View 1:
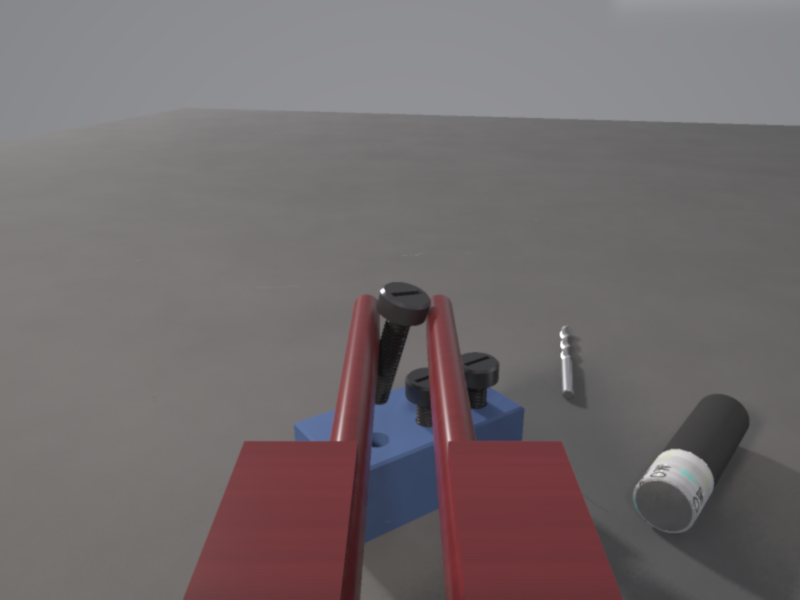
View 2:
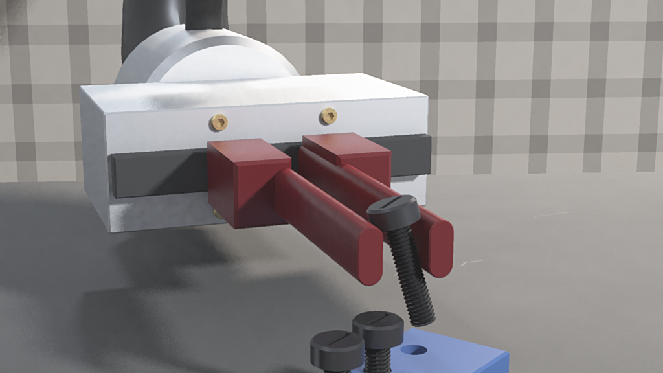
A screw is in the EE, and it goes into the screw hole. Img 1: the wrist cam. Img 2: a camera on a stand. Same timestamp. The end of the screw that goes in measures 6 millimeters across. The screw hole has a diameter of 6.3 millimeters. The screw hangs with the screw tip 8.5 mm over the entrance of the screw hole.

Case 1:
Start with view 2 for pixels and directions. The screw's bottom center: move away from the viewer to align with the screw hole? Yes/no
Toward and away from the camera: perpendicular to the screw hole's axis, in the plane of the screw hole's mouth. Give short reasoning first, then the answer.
View 2: bottom at (423, 322), screw hole at (413, 349)
View 1: bottom at (376, 397), screw hole at (376, 439)
Let g be the gap along the axis, d the offset away from view 2's camera, and s the offset to the right in view 2
s ≈ 2.1 mm
In view 2 it looks 6.3 mm out along the axis: 0.93 g + 0.37 d = 6.3
In view 1 it looks 9.8 mm out along the axis: 0.84 g - 0.49 d + 0.25 s = 9.8
Solving: g = 8.5 mm, d = -4.3 mm
Answer: Yes

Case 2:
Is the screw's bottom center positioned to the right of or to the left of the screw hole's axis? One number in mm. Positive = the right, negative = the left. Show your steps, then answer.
Bottom at (423, 322), screw hole at (413, 349)
Gap along the axis ≈ 8.5 mm
Pushed straight in, it lands at (422, 357)
Its miss has a component of 9.2 px to the right
Scale that way ≈ 4.35 px/mm
Offset = 9.2 / 4.35 = 2.1 mm
Answer: 2.1

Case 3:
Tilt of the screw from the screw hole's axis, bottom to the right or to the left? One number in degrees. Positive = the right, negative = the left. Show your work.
Bottom at (423, 322)
20 mm back along its center line: (400, 239)
If it were straight, that would be at (425, 237)
The difference has a component of 24.6 px to the left
At about 4.5 px/mm, that's 24.6 / 4.5 = 5.5 mm
Its back end leans asin(5.5 / 20) = 16° that way, so its bottom points to the right
Answer: 16
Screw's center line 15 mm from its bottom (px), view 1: (391, 345)
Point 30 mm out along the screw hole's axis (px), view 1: (374, 323)
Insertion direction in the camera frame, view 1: [0.00, 0.93, 0.36]
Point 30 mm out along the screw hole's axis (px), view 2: (416, 225)
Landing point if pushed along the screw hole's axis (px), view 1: (376, 428)

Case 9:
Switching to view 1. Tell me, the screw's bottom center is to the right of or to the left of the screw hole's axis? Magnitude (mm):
0.1 mm right

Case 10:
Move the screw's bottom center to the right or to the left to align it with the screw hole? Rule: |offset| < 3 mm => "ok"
ok
